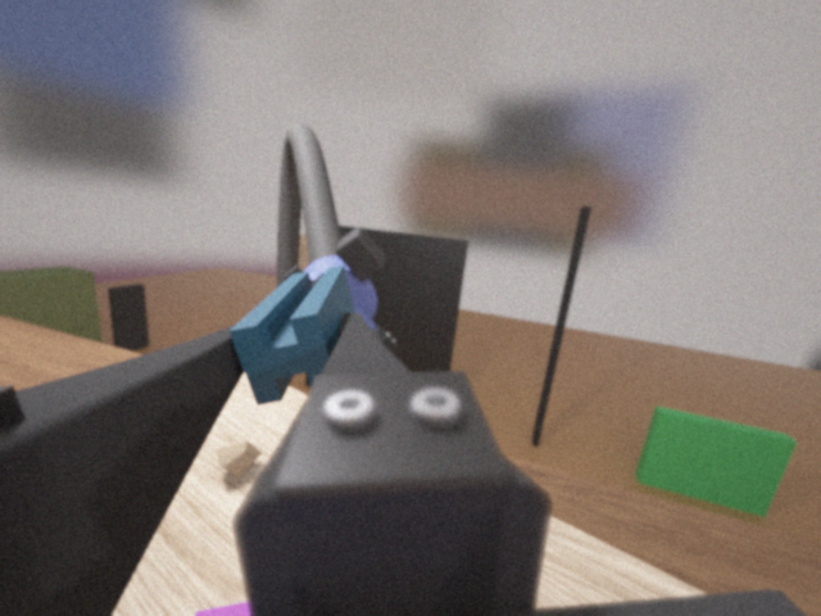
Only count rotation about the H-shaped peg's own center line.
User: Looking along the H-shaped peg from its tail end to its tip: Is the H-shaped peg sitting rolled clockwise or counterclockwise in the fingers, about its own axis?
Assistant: Counterclockwise
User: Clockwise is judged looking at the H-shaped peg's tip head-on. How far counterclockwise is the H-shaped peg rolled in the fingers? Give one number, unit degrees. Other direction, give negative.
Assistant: -10.4
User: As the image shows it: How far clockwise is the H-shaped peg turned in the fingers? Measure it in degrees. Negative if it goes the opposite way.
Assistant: -10.4
